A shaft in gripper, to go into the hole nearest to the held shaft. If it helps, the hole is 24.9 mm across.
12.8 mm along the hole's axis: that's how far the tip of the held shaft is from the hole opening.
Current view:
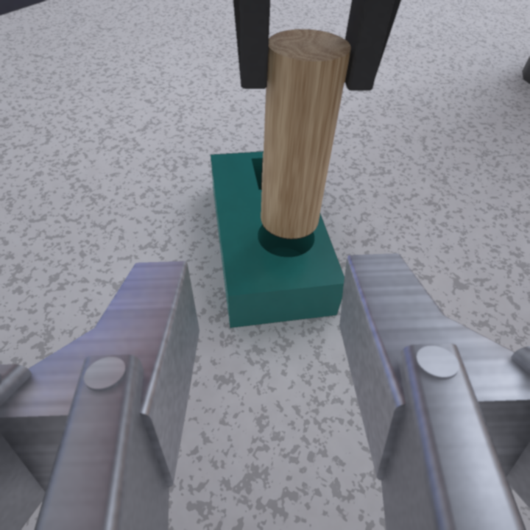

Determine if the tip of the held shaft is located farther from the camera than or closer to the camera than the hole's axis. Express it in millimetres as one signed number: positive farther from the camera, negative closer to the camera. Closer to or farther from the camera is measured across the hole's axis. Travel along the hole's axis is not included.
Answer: -2.4
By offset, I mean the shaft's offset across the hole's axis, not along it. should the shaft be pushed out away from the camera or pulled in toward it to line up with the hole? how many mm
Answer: pushed out away from the camera, 2.4 mm
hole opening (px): (286, 236)
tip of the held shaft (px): (289, 217)
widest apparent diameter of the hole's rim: 57 px
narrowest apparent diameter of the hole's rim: 40 px
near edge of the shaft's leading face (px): (287, 238)
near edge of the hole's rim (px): (283, 257)
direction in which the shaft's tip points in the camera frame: [-0.04, 0.65, 0.75]
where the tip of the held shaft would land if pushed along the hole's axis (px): (287, 240)
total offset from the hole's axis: 2.5 mm
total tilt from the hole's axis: 0°
